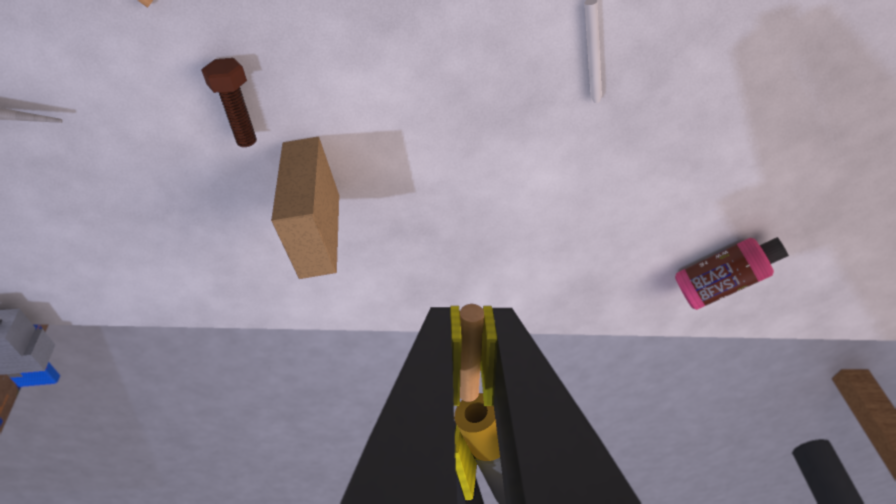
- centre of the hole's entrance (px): x=476, y=412
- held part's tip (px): x=468, y=392
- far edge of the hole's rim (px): x=471, y=403
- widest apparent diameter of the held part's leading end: 21 px
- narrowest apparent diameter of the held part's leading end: 18 px
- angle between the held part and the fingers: 71 deg
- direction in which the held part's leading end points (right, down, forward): [-0.01, 0.74, 0.68]
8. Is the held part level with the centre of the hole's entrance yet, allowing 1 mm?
no
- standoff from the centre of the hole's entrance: 8.4 mm
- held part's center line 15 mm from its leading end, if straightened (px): x=450, y=354
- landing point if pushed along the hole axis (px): x=477, y=412
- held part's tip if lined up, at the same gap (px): x=466, y=392
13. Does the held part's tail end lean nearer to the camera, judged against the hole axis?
yes
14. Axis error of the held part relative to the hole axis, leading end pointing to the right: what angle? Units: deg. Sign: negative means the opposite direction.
-15
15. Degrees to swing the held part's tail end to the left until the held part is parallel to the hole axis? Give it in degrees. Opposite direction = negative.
15
